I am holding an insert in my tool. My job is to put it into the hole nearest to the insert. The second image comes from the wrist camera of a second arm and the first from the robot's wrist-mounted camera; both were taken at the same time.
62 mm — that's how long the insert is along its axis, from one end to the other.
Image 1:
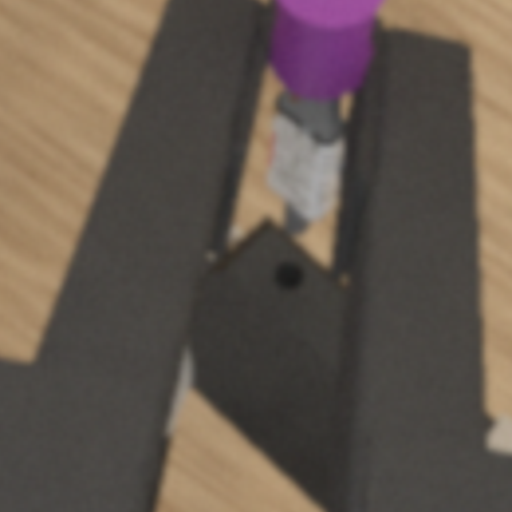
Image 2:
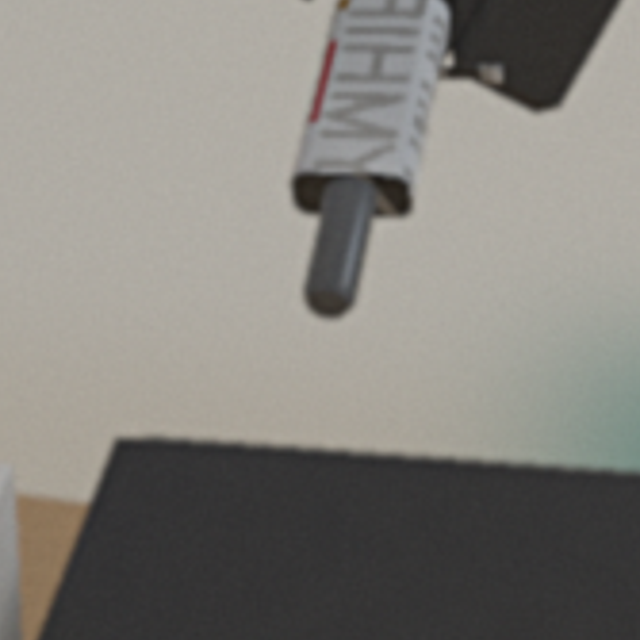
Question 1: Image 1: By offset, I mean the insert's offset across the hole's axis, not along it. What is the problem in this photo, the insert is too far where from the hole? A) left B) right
A
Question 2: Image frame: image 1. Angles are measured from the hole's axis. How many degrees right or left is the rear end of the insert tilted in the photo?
4.0° left.
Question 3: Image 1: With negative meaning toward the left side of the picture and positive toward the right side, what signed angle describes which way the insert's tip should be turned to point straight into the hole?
-4.0°
